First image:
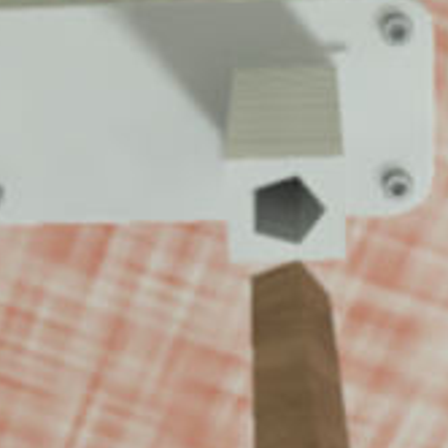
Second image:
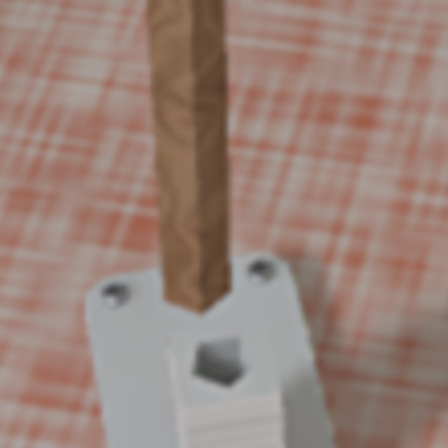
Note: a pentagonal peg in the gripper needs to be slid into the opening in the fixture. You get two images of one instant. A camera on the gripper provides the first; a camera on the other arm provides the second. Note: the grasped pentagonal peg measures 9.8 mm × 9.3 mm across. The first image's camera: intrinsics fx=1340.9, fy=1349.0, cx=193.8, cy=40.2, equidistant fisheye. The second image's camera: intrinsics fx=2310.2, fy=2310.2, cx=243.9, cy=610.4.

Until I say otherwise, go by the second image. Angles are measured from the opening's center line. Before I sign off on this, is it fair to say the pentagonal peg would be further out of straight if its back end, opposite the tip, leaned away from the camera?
No
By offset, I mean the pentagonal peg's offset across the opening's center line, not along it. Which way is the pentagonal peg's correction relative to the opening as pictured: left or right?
Right
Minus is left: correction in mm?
3.0 mm
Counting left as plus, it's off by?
3.0 mm
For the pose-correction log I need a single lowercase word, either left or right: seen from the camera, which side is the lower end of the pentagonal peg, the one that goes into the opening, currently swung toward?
left
